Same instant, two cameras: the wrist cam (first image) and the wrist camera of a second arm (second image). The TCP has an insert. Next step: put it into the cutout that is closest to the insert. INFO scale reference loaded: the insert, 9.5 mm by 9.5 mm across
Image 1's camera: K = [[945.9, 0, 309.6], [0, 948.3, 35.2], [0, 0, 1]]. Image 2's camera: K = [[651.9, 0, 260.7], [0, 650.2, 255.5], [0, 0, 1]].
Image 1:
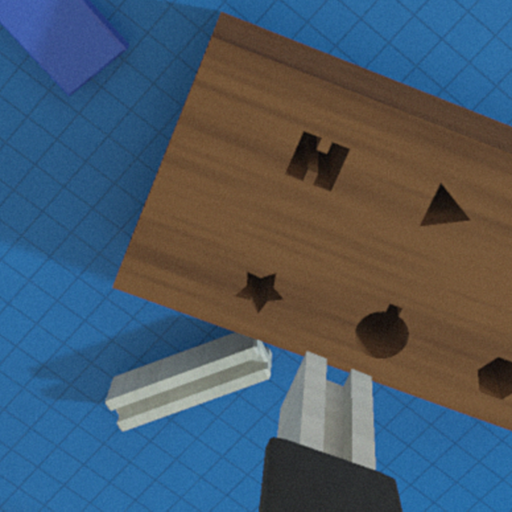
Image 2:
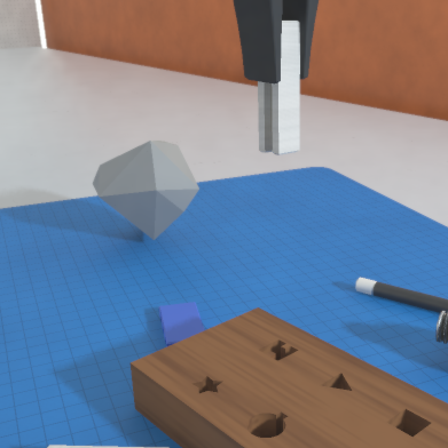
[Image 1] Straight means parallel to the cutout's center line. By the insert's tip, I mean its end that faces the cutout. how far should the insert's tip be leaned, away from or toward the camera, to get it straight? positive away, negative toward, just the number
-4°
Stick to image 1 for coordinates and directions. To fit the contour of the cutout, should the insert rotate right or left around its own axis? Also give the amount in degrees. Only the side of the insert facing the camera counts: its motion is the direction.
0°
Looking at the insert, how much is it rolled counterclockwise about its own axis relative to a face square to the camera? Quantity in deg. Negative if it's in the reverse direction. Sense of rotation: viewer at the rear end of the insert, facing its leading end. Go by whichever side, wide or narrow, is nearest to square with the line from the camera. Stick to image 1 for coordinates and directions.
-21
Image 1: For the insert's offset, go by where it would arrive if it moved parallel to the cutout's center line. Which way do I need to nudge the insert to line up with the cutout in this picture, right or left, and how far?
Left, 1 mm
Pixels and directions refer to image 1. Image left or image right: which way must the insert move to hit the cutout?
Image left
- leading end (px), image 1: (325, 389)
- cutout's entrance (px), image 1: (317, 161)
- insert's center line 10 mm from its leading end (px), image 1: (324, 435)
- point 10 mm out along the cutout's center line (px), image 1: (317, 181)
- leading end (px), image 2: (279, 152)
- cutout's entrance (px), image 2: (278, 349)
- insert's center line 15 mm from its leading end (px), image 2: (278, 106)
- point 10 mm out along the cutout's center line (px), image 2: (278, 326)
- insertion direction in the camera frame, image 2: [0.01, 0.92, 0.40]
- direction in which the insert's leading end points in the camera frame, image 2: [0.02, 0.94, 0.33]
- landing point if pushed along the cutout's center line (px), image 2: (279, 350)
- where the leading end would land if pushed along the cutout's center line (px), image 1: (320, 163)
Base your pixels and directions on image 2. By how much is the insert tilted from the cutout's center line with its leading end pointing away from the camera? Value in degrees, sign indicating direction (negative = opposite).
-4
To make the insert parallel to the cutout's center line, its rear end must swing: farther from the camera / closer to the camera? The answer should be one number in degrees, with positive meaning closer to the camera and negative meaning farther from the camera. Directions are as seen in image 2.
+4
